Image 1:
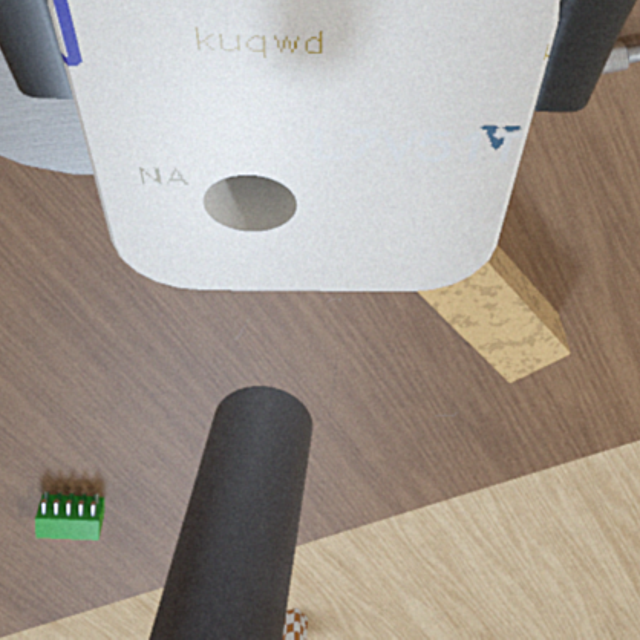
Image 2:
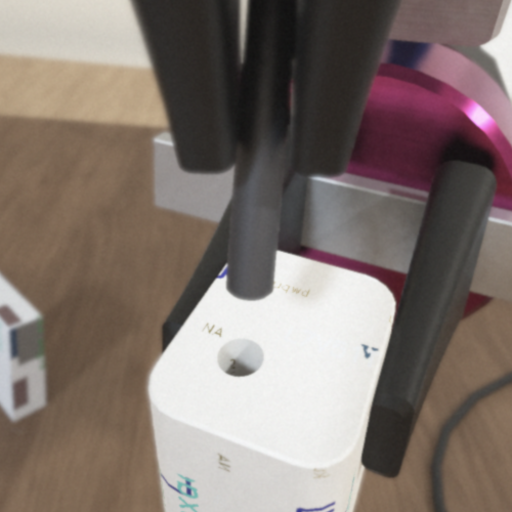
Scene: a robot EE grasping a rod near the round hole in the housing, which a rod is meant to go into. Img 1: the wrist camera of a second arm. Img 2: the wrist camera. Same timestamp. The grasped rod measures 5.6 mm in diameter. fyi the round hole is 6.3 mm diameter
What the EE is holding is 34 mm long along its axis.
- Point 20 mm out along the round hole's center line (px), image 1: (216, 524)
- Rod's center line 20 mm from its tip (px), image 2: (262, 123)
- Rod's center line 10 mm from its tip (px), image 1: (229, 579)

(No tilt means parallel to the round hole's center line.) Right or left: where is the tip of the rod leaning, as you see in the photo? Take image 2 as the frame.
left

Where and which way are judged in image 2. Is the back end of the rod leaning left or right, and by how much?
Right, 4°
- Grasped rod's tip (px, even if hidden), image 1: (265, 416)
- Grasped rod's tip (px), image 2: (249, 293)

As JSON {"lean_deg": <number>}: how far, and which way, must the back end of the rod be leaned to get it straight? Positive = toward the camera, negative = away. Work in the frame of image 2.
{"lean_deg": 21}

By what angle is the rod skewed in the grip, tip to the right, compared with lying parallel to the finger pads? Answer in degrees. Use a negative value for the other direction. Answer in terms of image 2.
-3

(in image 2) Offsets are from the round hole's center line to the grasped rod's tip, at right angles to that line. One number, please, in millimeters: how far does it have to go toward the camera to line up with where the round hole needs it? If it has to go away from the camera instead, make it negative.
-2.3 mm
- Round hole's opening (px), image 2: (240, 357)
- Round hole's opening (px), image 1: (250, 204)
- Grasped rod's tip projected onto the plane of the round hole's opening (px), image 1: (279, 219)
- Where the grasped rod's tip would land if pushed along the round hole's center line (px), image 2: (248, 371)

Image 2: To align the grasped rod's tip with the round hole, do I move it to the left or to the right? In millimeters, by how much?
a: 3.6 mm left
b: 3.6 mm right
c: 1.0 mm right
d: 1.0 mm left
d

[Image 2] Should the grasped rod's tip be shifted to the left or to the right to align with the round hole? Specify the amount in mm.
1.0 mm left
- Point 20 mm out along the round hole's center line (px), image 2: (240, 238)

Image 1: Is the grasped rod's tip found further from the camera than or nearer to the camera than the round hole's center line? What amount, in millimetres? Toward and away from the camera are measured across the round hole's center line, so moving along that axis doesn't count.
1.5 mm further

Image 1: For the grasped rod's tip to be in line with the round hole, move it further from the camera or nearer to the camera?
Nearer

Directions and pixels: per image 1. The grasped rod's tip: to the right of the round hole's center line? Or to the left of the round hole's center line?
Right

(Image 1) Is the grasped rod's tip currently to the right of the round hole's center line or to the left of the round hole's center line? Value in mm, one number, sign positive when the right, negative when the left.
2.0
